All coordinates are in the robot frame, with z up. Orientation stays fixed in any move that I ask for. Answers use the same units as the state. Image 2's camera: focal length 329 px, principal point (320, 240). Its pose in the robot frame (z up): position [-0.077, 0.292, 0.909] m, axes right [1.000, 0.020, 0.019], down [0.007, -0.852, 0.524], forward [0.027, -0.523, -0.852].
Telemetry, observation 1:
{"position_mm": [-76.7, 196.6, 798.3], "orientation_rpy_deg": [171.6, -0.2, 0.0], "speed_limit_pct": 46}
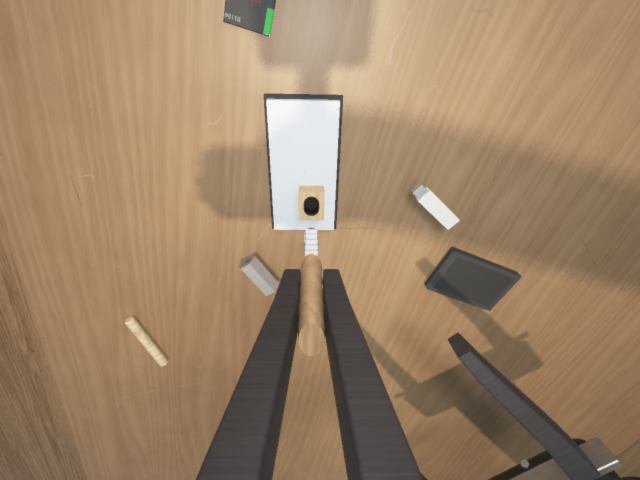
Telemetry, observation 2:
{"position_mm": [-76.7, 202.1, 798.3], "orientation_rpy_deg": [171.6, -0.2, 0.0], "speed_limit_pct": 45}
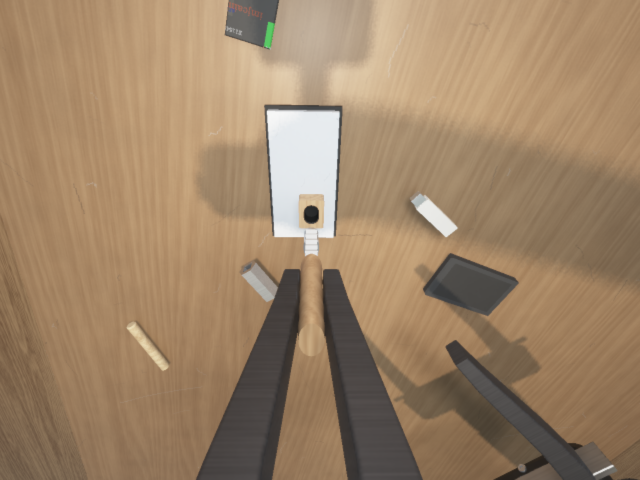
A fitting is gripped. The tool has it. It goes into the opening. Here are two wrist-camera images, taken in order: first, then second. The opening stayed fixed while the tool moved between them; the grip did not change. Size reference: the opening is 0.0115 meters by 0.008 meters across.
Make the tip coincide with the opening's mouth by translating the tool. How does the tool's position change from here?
[0.0, 0.1, -24.2]

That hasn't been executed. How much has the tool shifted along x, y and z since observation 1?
[0.0, 5.5, 0.0]
